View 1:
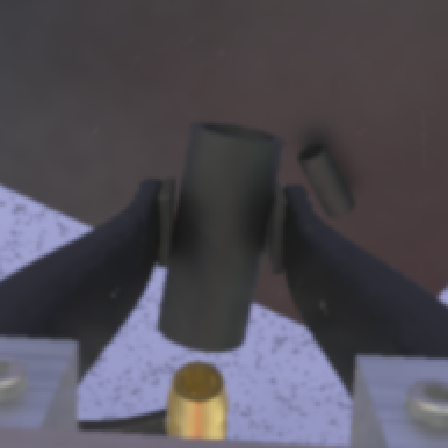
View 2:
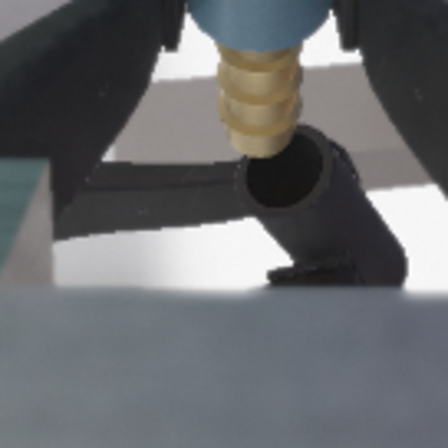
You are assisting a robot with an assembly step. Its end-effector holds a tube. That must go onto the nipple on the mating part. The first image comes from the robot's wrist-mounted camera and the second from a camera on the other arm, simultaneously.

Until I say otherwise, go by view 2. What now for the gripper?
Tilt the tube's rear end 23° left and 9° towards the camera, pivoting on its leading end. Shift the tube 4 mm left. Then slide it straight on.
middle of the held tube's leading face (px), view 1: (200, 332)
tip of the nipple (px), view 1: (198, 381)
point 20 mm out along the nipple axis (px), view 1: (199, 306)
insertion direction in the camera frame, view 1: [-0.01, 0.82, 0.57]
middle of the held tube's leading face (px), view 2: (283, 169)
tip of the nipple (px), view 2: (259, 131)
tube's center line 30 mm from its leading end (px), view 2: (347, 249)
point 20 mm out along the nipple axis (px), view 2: (259, 211)
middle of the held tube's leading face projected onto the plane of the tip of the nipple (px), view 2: (284, 130)
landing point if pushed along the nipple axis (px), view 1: (199, 365)
